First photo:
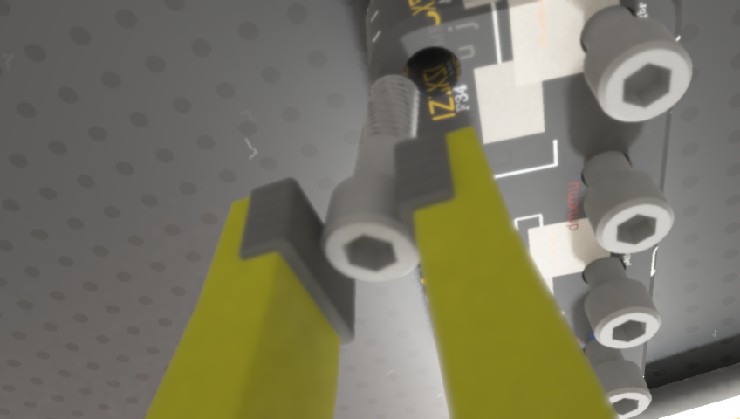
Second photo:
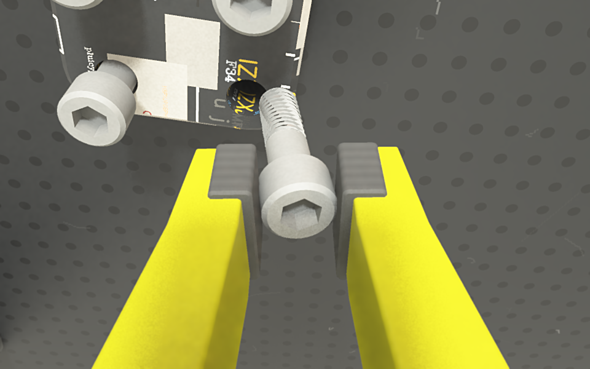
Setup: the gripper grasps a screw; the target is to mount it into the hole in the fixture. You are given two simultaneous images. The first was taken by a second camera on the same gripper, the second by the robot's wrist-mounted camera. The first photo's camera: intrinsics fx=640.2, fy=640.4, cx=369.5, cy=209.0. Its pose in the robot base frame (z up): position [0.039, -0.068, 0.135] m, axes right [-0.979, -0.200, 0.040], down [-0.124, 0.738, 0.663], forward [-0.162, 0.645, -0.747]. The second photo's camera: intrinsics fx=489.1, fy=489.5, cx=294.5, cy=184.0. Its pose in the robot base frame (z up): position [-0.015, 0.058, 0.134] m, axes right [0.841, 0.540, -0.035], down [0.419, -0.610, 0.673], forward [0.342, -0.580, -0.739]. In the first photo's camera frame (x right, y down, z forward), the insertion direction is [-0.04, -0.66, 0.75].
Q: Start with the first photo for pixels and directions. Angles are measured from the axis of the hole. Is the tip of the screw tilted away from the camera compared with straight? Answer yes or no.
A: no
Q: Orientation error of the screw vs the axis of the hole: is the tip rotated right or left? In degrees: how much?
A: 10 deg right
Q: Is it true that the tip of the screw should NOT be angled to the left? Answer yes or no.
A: no
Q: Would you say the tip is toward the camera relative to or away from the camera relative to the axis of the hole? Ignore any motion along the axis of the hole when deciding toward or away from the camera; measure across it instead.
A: Away
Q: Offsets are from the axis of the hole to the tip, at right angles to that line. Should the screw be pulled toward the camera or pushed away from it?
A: pulled
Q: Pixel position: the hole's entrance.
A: [432, 72]
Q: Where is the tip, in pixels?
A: [394, 94]
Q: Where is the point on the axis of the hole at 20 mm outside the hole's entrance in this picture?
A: [445, 130]
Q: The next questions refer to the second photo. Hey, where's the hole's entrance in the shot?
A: [247, 98]
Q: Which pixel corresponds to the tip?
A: [277, 103]
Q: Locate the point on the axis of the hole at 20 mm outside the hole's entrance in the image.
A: [238, 144]
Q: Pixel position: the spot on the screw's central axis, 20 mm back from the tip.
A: [287, 150]
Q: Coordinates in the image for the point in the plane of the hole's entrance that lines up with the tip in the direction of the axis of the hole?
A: [278, 97]
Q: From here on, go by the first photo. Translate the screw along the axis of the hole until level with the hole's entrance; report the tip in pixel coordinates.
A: [393, 88]
